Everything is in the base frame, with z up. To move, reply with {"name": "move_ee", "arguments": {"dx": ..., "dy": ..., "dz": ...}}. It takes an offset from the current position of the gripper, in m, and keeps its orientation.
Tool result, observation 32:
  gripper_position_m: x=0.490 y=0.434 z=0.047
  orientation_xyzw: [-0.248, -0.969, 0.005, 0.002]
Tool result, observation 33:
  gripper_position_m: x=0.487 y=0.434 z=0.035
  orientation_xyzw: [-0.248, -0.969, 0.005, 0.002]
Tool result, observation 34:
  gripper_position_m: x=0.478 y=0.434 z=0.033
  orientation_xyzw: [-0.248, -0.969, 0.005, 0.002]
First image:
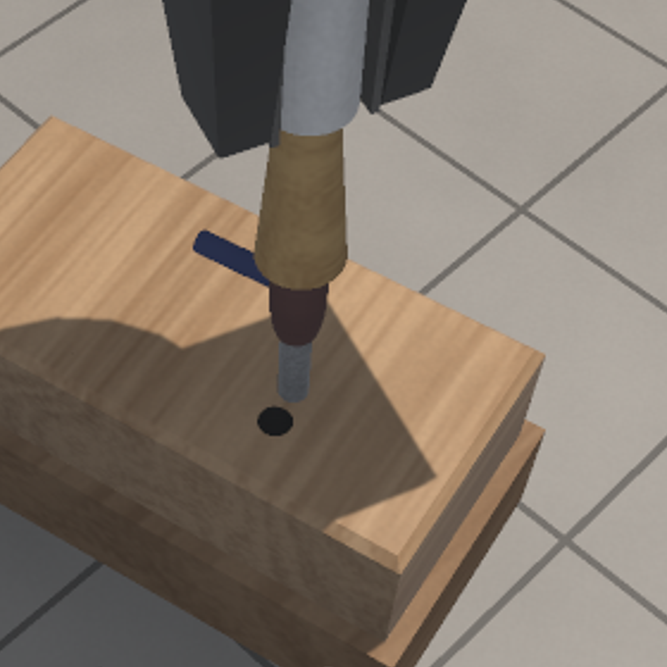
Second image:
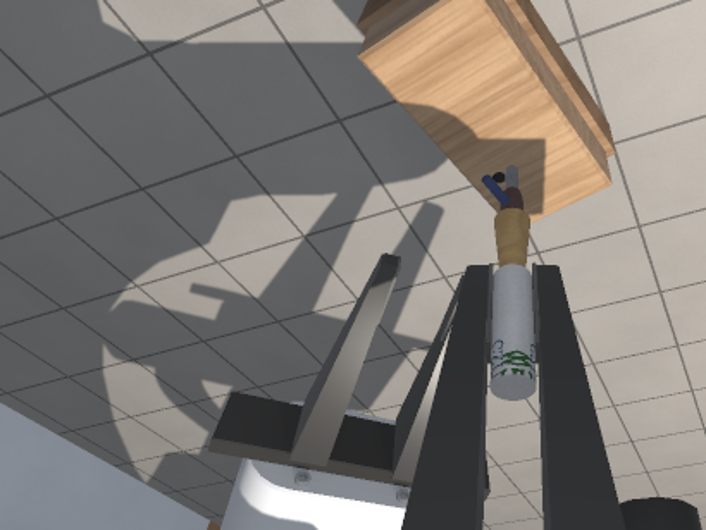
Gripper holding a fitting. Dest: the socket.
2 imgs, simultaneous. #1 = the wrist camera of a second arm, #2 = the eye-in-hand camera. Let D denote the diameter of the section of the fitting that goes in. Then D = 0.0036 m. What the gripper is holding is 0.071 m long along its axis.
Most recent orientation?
[-0.248, -0.969, 0.005, 0.002]

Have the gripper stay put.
{"name": "move_ee", "arguments": {"dx": 0.000, "dy": 0.000, "dz": 0.000}}

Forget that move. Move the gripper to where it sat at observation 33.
{"name": "move_ee", "arguments": {"dx": 0.009, "dy": 0.000, "dz": 0.002}}
